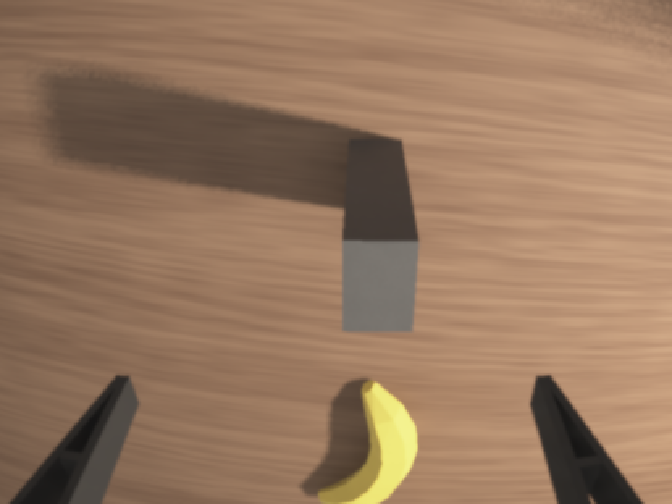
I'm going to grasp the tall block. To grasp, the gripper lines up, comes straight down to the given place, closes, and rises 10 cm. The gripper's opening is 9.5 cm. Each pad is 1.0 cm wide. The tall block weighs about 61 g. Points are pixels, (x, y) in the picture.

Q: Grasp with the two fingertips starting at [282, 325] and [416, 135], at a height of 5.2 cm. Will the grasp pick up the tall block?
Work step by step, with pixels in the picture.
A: Way in: clear.
The fingers overlap it by 3.4 cm from their tips.
They meet a corner or a slope.
That's too steep for friction to hold.
Answer: No.
